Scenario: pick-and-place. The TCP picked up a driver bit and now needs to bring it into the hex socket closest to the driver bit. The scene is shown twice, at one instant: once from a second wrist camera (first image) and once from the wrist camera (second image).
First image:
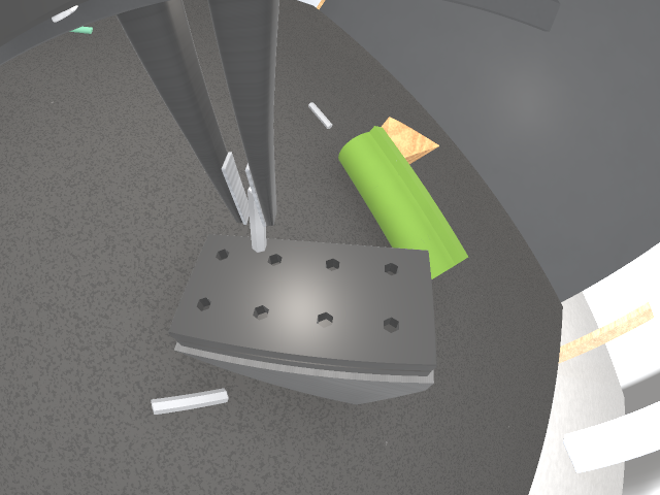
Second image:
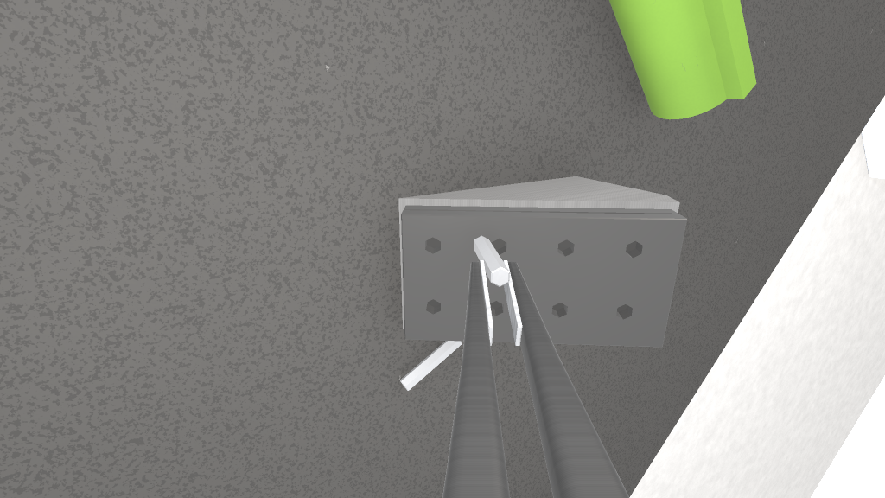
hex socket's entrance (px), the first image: [274, 259]
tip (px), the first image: [259, 247]
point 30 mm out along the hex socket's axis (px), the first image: [262, 207]
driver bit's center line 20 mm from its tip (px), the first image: [257, 213]
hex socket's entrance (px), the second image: [498, 246]
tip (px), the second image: [481, 243]
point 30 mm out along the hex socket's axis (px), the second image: [505, 279]
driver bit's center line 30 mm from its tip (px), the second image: [498, 274]
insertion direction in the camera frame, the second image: [0.06, -0.33, 0.94]
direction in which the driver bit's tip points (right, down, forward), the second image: [-0.09, -0.31, 0.95]
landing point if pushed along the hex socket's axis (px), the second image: [480, 240]
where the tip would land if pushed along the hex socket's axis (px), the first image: [261, 253]

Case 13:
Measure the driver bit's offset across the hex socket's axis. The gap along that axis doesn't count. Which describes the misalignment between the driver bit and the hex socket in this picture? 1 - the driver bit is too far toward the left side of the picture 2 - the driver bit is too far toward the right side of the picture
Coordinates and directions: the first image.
1

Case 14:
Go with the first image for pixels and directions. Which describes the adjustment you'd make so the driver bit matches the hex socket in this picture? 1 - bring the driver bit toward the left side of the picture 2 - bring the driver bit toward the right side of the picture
2

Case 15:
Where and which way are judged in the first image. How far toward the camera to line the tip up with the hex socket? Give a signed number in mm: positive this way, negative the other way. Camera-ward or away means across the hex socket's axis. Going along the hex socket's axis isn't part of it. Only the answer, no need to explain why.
+5.2

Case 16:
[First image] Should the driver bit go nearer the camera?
Yes

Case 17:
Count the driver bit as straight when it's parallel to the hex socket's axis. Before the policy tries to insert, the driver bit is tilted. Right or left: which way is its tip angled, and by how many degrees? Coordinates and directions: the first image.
Left, 8.1 degrees

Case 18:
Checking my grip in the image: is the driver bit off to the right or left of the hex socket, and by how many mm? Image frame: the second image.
Left, 6.1 mm

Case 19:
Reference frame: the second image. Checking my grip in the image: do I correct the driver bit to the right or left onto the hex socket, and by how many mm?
Right, 6.1 mm
